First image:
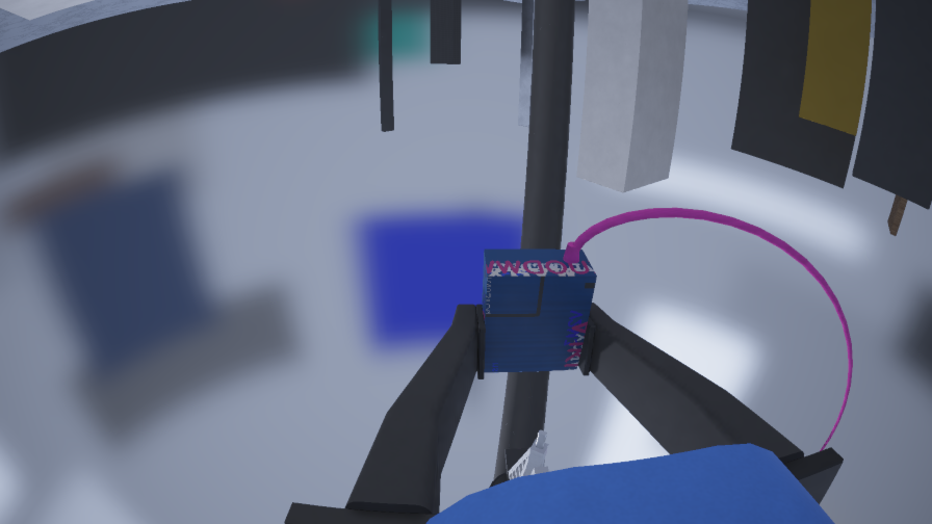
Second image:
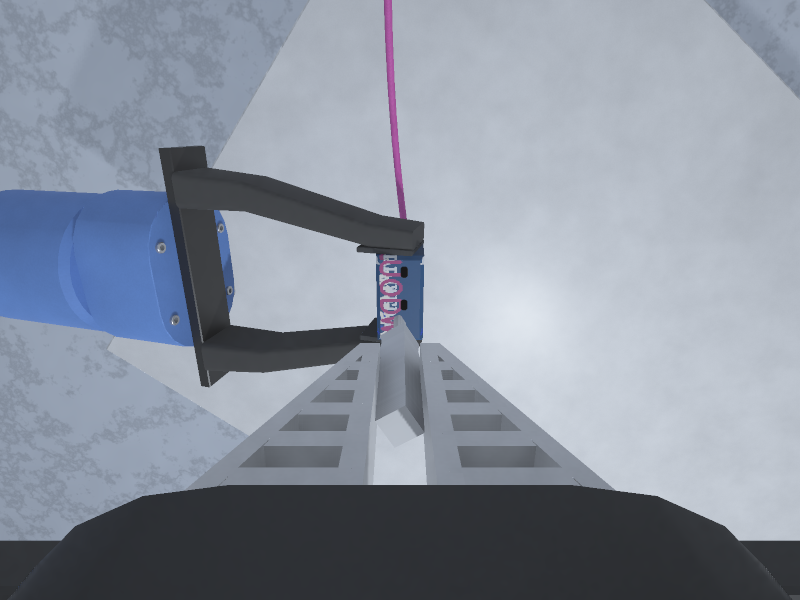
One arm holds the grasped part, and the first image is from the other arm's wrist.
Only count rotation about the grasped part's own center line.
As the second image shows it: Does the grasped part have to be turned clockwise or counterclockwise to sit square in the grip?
Clockwise
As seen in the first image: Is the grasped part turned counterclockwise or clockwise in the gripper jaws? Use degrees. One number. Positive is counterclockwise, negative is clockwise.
-31
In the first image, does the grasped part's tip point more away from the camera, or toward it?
Toward
